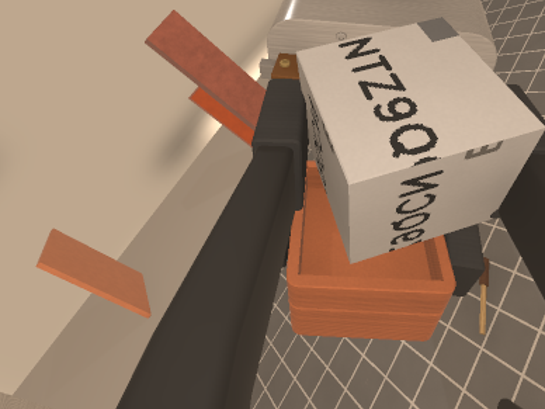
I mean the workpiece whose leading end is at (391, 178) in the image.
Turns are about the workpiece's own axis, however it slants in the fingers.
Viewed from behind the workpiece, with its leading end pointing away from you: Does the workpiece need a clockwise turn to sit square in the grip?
yes
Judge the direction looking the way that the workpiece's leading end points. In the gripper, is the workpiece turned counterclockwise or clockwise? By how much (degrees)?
18 deg counterclockwise
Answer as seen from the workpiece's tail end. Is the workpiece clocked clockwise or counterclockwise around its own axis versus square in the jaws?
counterclockwise
